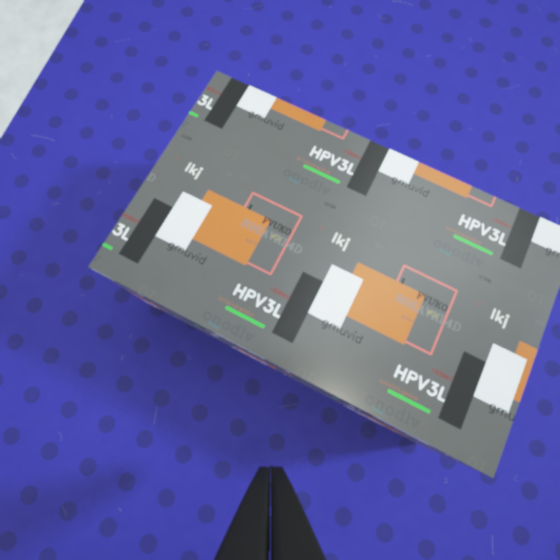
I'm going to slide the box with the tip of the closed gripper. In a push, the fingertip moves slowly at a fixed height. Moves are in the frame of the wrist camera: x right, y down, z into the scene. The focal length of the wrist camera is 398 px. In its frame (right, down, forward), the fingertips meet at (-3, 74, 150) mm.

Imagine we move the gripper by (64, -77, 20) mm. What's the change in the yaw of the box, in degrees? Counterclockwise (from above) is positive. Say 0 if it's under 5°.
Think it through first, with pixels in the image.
The push goes from (270, 474) to (421, 272).
In the image, it goes mostly up.
The center of mass is at (326, 273). Projected to the push's height, it's at (331, 263).
The push's line passes right of the center of mass.
Pushing up, right of the center of mass, turns it counterclockwise.
Answer: 35
